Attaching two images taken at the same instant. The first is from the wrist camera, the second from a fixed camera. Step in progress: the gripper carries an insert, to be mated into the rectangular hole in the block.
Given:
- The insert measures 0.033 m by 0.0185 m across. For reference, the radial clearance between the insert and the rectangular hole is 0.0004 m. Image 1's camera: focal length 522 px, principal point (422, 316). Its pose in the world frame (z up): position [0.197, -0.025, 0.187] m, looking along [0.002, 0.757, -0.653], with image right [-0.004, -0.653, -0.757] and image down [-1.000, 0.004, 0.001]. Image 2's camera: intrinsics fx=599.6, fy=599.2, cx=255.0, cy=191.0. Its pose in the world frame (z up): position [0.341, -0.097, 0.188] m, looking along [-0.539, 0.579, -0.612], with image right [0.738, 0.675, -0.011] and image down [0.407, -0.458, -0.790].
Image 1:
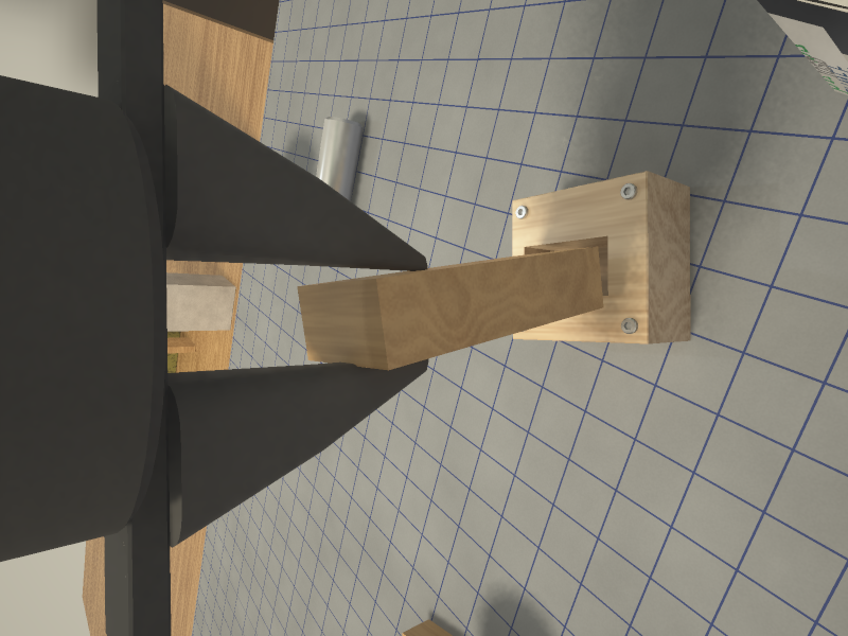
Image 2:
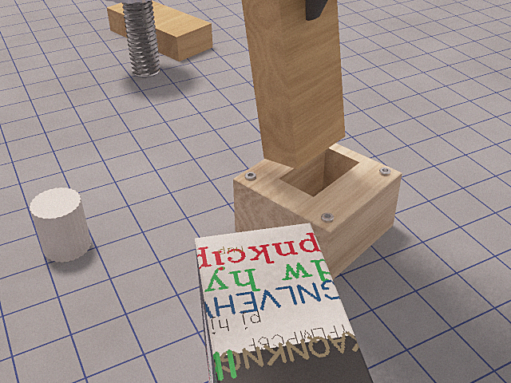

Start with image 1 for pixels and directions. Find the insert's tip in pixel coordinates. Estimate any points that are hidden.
(554, 280)
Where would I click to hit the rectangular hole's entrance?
(563, 269)
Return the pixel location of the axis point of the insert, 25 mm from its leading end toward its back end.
(505, 290)
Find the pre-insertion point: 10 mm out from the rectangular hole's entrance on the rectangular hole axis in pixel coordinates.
(546, 267)
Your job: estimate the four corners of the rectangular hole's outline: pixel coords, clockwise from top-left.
(524, 246), (607, 235), (608, 295), (524, 298)
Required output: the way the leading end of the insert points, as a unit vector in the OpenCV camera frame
[0.75, -0.16, 0.65]
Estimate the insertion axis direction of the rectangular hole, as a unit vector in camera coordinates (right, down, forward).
[0.76, 0.00, 0.65]
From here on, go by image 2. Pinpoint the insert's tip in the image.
(305, 147)
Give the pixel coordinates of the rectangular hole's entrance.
(319, 170)
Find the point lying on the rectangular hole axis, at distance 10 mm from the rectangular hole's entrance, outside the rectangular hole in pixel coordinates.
(321, 151)
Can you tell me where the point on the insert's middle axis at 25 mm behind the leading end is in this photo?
(299, 93)
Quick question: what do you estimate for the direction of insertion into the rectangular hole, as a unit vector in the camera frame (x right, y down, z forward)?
[0.01, 0.79, 0.61]
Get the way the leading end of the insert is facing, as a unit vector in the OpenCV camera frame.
[0.13, 0.85, 0.52]
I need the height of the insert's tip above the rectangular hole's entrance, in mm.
13.1
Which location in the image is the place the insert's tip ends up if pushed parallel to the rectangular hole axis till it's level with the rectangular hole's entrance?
(304, 171)
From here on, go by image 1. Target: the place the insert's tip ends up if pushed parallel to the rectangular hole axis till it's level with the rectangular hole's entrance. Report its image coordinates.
(577, 281)
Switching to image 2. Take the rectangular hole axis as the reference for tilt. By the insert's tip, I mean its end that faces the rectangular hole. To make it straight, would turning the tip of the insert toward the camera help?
No
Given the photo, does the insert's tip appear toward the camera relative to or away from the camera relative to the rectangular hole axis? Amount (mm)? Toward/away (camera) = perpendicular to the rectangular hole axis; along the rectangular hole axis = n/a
1.7 mm toward
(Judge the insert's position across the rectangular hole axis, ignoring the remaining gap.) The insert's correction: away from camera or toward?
Away from the camera.
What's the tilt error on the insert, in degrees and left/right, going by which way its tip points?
7.5° right
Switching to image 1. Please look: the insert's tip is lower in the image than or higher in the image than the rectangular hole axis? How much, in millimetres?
3.8 mm lower
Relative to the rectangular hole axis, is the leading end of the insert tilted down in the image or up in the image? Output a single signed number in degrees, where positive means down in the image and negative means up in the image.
-9.2
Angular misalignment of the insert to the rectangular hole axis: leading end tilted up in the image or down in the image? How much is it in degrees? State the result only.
9.2 degrees up
